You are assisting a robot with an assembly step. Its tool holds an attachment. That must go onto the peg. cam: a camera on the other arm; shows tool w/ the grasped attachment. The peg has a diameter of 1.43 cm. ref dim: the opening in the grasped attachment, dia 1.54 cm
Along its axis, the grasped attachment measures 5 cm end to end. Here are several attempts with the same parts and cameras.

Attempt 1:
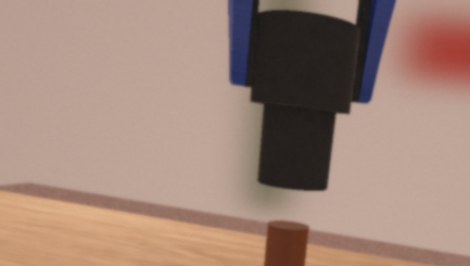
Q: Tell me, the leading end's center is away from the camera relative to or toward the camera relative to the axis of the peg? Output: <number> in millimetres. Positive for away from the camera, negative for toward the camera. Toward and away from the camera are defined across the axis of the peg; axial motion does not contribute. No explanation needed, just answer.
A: 0.0
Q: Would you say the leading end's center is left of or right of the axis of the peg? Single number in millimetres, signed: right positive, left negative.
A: 0.0
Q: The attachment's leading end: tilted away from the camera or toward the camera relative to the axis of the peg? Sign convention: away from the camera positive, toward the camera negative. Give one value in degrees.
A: 0
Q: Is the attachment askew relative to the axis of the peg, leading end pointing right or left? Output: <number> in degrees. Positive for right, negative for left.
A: 0
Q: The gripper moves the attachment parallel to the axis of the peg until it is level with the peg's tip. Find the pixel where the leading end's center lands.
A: (288, 225)

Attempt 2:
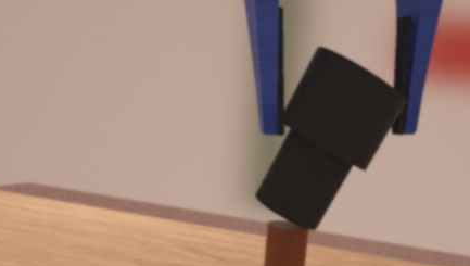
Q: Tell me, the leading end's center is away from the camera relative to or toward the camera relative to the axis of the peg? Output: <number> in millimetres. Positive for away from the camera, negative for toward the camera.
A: -1.5
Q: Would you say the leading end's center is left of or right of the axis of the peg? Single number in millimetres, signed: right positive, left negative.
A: -1.3
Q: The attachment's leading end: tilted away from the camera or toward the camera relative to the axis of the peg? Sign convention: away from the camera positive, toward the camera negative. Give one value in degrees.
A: 2
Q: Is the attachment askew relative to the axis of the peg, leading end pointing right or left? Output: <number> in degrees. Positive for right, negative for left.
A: -23
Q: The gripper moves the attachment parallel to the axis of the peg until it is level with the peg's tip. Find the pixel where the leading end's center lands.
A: (284, 225)

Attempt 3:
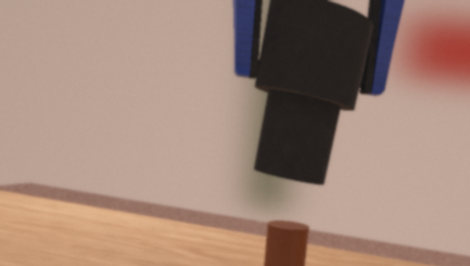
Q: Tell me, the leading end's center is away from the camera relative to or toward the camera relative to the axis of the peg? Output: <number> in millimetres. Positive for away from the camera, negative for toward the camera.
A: -3.4
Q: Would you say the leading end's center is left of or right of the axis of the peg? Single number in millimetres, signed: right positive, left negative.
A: -1.4
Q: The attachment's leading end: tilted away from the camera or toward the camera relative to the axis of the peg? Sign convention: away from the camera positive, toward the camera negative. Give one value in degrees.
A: -2
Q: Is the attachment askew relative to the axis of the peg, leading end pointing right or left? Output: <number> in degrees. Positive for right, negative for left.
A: -6
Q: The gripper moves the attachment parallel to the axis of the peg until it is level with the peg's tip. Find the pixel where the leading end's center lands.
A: (284, 226)

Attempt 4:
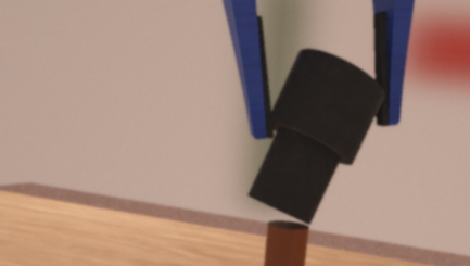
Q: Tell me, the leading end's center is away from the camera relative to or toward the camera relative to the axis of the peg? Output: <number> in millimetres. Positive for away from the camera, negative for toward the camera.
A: 1.2
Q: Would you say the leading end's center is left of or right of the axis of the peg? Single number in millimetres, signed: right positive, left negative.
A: -3.7
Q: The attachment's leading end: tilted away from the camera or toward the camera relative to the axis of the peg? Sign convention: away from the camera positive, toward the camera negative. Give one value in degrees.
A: -11
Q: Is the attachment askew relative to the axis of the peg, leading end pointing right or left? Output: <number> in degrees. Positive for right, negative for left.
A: -19
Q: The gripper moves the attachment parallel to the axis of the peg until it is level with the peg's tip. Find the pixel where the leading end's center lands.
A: (277, 223)

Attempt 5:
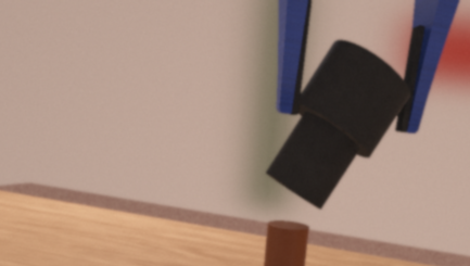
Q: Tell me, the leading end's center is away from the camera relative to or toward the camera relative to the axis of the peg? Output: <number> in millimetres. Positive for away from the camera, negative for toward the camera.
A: 8.8
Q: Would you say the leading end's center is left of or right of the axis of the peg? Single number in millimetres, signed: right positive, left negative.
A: 0.5
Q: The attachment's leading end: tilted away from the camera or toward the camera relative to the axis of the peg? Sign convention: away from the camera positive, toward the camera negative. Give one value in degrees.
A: -9
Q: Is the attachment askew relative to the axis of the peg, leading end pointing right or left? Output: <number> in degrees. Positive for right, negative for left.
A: -27
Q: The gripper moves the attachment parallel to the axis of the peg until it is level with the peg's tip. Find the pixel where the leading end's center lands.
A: (290, 220)

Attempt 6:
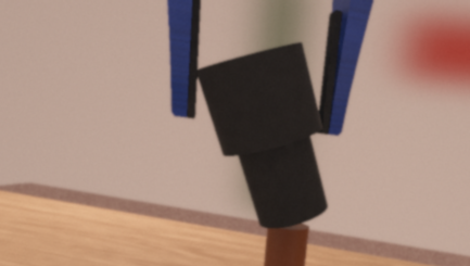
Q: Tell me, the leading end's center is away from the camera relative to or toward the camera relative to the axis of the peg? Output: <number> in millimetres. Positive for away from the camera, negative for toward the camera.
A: -4.3
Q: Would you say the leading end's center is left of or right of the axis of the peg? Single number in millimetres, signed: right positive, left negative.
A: 1.4
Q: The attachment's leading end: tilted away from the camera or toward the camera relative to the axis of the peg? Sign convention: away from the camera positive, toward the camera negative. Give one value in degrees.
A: 7
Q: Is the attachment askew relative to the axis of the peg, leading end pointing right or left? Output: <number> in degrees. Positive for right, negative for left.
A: 21
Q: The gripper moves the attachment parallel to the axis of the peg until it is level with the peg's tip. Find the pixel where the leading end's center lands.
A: (292, 228)

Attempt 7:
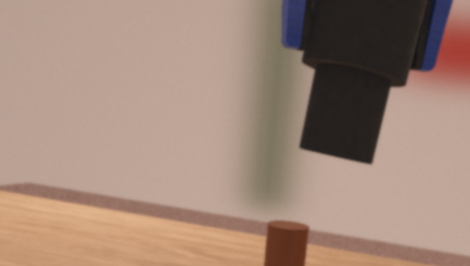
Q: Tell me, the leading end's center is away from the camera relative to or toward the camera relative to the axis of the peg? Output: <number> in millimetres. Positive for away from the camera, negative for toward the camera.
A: -8.6
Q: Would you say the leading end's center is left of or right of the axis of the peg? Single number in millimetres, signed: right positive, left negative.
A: 12.7
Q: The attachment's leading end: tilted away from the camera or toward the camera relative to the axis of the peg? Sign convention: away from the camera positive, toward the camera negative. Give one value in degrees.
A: -2
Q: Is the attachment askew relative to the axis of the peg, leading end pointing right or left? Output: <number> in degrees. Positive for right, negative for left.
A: -6
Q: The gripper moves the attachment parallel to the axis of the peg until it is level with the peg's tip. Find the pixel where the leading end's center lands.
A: (326, 234)
